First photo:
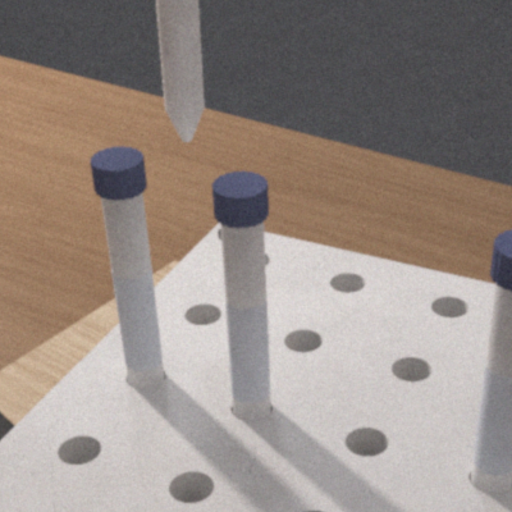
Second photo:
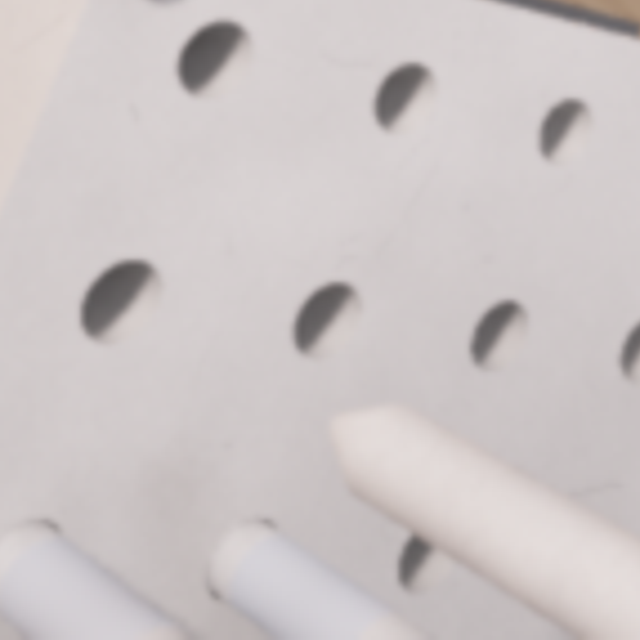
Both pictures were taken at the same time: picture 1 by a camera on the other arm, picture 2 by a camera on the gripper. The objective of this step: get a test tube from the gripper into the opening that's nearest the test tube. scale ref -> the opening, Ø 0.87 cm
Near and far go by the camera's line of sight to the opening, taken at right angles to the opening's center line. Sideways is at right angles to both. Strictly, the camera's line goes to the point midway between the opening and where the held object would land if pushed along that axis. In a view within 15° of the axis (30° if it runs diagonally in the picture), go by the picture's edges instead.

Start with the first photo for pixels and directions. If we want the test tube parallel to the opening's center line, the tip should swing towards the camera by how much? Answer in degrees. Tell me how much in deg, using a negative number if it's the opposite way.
2
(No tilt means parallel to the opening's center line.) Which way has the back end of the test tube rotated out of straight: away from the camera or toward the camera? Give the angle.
Toward the camera, 2°
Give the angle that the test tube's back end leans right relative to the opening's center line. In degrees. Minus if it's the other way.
1
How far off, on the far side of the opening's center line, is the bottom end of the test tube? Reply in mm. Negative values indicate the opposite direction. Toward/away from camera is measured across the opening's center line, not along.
1
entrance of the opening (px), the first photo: (203, 314)
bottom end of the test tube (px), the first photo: (186, 140)
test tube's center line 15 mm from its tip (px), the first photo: (182, 71)
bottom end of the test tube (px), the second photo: (339, 424)
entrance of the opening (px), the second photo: (122, 301)
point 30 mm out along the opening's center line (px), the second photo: (265, 384)
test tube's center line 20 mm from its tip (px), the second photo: (470, 503)
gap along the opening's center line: 44 mm
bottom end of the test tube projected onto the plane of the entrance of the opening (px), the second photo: (118, 296)
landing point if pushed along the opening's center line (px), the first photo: (201, 312)
